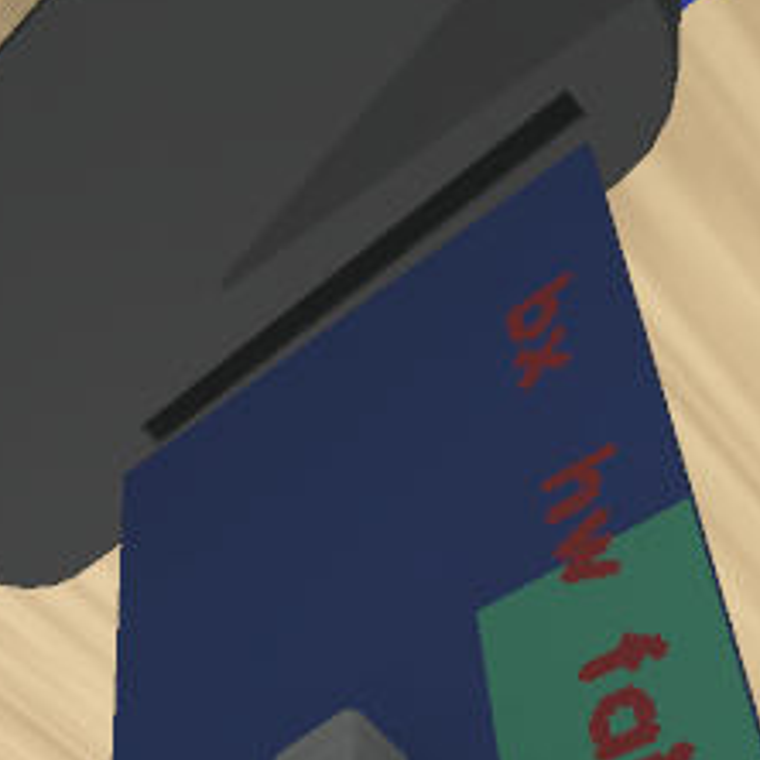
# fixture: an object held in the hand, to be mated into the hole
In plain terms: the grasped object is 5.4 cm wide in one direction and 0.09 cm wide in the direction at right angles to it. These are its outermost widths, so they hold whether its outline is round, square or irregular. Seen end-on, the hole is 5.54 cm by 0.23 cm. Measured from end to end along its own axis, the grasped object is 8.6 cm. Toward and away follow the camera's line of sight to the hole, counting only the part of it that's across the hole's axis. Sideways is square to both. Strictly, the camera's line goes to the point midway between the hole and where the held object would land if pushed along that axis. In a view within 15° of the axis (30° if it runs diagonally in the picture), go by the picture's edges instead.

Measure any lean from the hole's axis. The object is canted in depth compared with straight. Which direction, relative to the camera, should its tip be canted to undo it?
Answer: Away from the camera
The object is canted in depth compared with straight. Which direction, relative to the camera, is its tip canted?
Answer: Toward the camera
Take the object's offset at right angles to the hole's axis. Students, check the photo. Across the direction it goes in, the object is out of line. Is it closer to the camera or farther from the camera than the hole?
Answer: Closer
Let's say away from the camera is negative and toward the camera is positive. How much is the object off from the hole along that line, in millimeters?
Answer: +1.6 mm
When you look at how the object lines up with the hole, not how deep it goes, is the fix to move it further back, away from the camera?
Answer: Yes
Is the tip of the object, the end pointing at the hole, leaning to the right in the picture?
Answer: No
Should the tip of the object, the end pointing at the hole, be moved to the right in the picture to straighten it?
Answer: Yes
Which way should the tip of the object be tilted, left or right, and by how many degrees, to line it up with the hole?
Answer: Right, 18.8 degrees
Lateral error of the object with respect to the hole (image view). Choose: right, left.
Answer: Right
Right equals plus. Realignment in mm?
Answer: -1.0 mm
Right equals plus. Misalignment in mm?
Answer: 1.0 mm
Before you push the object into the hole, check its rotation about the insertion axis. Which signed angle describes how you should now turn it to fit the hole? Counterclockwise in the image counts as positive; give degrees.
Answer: +2.5°
